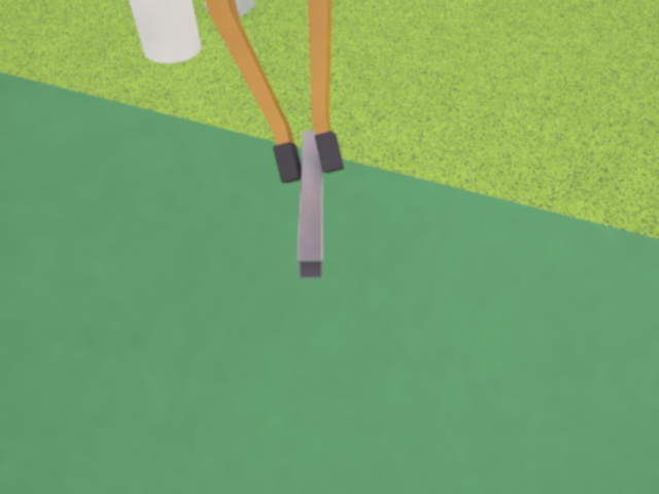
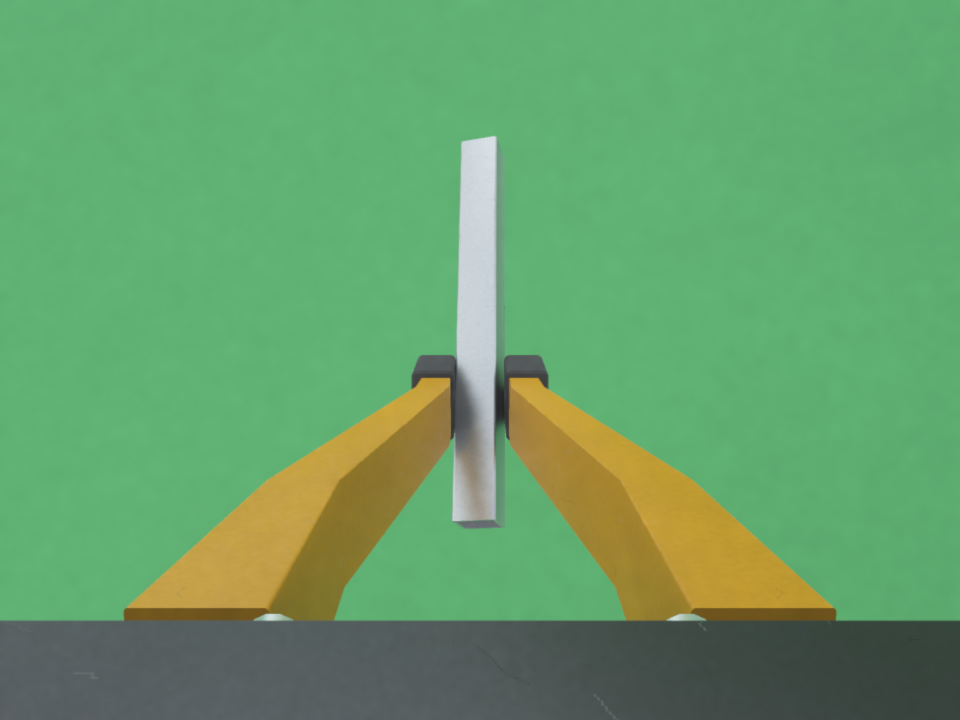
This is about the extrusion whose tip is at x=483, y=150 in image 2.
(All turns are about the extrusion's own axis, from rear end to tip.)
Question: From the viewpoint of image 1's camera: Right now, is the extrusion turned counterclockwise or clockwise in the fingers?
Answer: clockwise
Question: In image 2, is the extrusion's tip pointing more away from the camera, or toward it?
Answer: away
